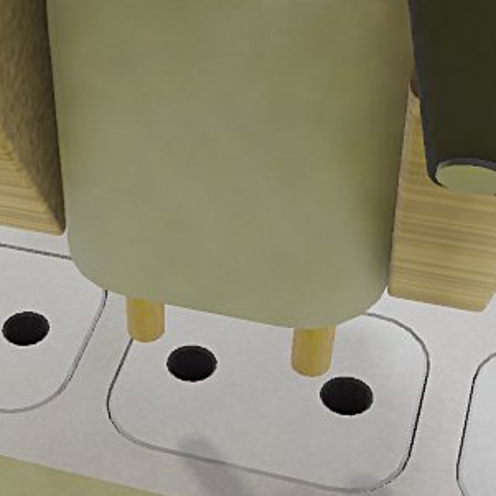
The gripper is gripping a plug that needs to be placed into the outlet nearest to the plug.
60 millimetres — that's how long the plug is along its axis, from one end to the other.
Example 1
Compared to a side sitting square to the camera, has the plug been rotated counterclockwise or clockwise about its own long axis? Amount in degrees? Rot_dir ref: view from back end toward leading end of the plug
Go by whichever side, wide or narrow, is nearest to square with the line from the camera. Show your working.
Across its leading end, its midline runs from (129, 328) to (328, 369)
Square to the camera, that would run from (124, 344) to (331, 352)
So it's rolled about 13° clockwise
Final answer: clockwise, 13°
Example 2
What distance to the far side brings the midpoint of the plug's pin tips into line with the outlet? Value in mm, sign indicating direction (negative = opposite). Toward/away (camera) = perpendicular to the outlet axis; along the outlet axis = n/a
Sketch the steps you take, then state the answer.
Leading end at (226, 348), outlet at (267, 379)
Gap along the axis ≈ 10.1 mm
Pushed straight in, it lands at (223, 405)
Its miss has a component of 29.3 px to the near side
Scale that way ≈ 6.22 px/mm
Offset = 29.3 / 6.22 = 4.7 mm
Final answer: 4.7
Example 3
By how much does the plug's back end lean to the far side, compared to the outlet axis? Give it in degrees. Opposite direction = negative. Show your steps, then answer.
If it were straight, the plug would be seen about 43° from end-on
It's seen about 42° from end-on
Its back end leans 43 - 42 = 1° to the near side, so its leading end points to the far side
Final answer: -1
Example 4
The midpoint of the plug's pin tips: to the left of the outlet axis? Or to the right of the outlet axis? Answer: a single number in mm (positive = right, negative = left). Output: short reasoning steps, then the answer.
Leading end at (226, 348), outlet at (267, 379)
Gap along the axis ≈ 10.1 mm
Pushed straight in, it lands at (223, 405)
Its miss has a component of 42.3 px left
Scale that way ≈ 8.41 px/mm
Offset = 42.3 / 8.41 = 5.0 mm
Final answer: -5.0
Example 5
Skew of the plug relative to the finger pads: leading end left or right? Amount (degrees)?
0°
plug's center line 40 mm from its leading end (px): (240, 48)
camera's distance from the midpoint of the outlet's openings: 15.2 cm
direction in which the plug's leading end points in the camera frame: [0.11, 0.64, 0.76]
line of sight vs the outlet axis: 42°
